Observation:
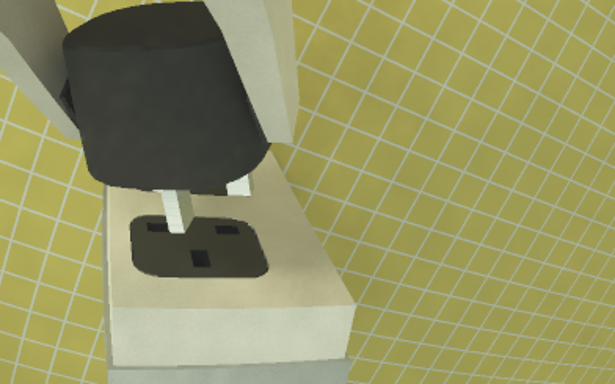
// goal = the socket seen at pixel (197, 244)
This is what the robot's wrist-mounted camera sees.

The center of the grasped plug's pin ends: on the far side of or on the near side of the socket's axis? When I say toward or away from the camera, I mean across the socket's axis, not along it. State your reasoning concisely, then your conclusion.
Leading end at (192, 210), socket at (197, 244)
Gap along the axis ≈ 22.6 mm
Pushed straight in, it lands at (185, 281)
Its miss has a component of 37.9 px to the near side
Scale that way ≈ 1.87 px/mm
Offset = 37.9 / 1.87 = 20.3 mm
Final answer: Near side
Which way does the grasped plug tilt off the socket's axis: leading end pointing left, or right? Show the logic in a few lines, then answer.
Leading end at (192, 210)
50 mm back along its center line: (161, 21)
If it were straight, that would be at (217, 20)
The difference has a component of 54.4 px left
At about 4.21 px/mm, that's 54.4 / 4.21 = 12.9 mm
Its tail end leans asin(12.9 / 50) = 15° that way, so its leading end points right
Final answer: Right
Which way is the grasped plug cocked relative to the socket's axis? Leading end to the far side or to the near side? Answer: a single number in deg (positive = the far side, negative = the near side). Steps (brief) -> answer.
If it were straight, the grasped plug would be seen about 62° from end-on
It's seen about 60° from end-on
Its tail end leans 62 - 60 = 2° to the near side, so its leading end points to the far side
Final answer: 2
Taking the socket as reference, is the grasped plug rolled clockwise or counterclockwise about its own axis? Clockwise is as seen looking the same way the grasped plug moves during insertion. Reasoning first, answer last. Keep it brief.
Across its leading end, its midline runs from (143, 207) to (243, 212)
Matched to the socket, that would run from (139, 220) to (244, 199)
So it's rolled about 26° clockwise
Final answer: Clockwise
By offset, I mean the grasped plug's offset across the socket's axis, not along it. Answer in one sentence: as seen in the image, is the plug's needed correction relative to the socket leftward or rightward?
Its needed correction is rightward.
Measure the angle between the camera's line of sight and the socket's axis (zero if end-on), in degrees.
59°
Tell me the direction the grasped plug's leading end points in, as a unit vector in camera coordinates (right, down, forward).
[0.00, 0.93, 0.37]
